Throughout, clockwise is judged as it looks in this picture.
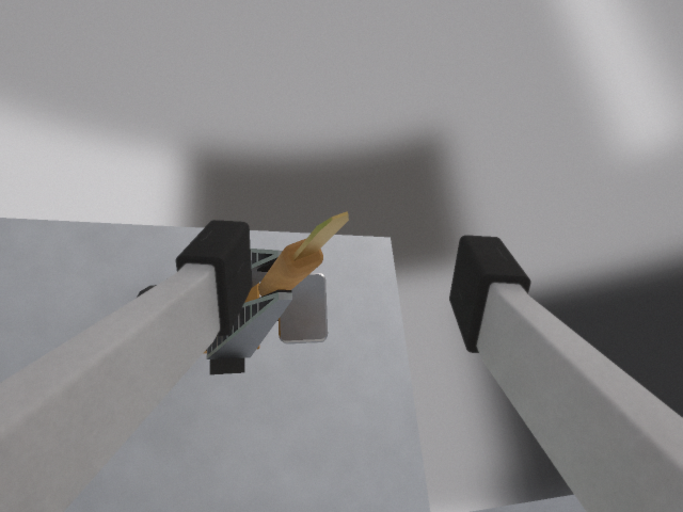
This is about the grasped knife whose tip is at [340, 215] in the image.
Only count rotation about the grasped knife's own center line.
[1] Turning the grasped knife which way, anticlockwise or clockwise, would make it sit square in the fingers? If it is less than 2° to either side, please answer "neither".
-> Clockwise
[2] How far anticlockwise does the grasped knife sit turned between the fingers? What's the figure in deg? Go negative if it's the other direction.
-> 23
